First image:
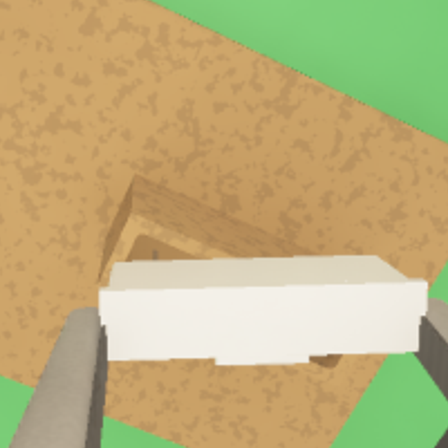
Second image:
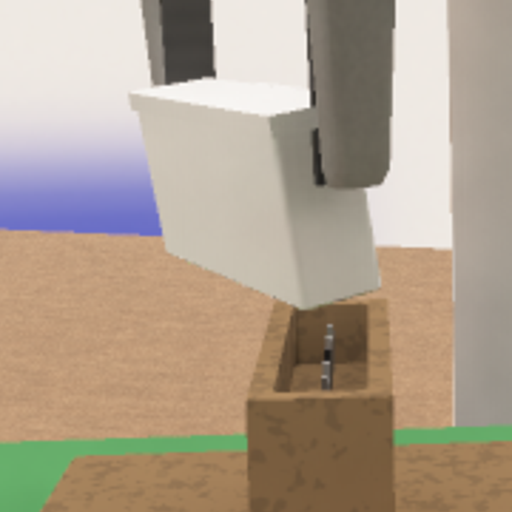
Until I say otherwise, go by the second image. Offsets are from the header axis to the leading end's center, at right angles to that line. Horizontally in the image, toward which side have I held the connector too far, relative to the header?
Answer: The left.
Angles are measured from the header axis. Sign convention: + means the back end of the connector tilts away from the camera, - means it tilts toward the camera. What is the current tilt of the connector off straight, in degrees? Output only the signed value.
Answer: -2.8
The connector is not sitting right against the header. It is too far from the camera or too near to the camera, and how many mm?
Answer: Too near to the camera, by 3 mm.
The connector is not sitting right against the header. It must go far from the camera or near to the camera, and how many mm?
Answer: Far from the camera, by 3 mm.
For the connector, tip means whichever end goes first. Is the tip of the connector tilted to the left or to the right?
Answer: The tip is tilted to the right.
